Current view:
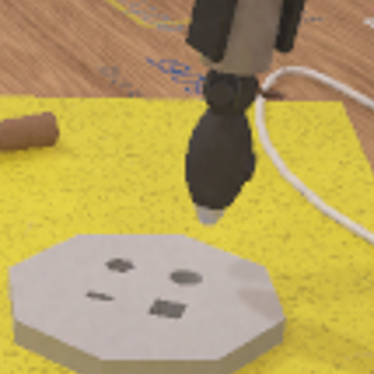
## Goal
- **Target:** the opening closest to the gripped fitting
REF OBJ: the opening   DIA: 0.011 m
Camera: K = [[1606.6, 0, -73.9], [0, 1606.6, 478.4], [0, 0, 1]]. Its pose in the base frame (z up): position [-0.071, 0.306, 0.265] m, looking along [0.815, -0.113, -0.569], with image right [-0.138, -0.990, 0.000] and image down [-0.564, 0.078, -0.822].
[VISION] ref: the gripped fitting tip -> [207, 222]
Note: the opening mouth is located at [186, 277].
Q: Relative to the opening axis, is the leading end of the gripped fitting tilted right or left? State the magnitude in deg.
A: Left, 3°
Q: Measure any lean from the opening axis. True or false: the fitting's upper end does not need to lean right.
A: true
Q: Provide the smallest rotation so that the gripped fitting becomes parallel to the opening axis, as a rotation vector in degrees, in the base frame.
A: [-4, -1, 0]
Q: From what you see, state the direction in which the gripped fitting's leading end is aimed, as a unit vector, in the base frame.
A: [-0.02, 0.06, -1.00]
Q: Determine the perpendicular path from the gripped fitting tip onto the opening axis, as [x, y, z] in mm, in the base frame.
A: [-0.2, 5.6, 0.0]
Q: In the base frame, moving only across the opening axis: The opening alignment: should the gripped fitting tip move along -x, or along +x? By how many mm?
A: Hard to tell from this view: somewhere between 4.0 mm -x and 5.0 mm +x. A closer look or another angle would help.
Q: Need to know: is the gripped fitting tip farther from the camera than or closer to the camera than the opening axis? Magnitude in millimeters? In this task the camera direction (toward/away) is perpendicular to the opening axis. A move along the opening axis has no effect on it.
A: Unclear from this view: somewhere between 1.0 mm closer and 11.0 mm farther. A closer look or another angle would help.
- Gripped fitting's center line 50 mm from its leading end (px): [232, 77]
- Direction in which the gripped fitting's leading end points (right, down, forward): [-0.06, 0.84, 0.55]
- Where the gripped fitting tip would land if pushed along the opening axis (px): [201, 275]
